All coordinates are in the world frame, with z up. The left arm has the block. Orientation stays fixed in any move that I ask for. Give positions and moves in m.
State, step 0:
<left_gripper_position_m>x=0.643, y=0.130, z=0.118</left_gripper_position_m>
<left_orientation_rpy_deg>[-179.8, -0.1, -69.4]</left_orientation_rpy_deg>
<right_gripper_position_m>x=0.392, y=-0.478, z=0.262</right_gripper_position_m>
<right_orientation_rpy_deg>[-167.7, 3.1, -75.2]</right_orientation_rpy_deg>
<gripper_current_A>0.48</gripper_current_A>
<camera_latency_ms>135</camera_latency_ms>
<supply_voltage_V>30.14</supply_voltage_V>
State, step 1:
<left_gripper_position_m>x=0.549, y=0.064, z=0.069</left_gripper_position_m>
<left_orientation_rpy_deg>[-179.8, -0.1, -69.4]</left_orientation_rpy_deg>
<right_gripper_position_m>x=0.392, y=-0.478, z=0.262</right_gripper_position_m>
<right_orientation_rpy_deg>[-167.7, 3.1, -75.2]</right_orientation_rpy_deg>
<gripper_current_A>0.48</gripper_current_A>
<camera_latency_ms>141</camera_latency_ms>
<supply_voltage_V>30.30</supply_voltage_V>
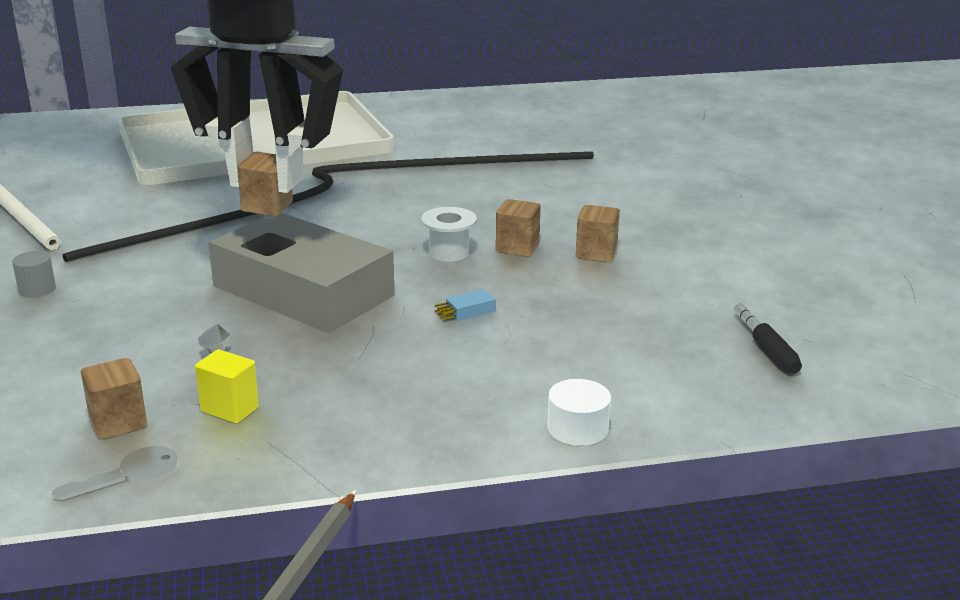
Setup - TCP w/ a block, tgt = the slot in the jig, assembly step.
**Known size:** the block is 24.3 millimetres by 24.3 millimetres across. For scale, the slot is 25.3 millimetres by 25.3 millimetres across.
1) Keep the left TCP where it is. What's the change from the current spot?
x=0.000, y=0.000, z=0.000
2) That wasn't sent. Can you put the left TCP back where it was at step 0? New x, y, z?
x=0.643, y=0.130, z=0.118
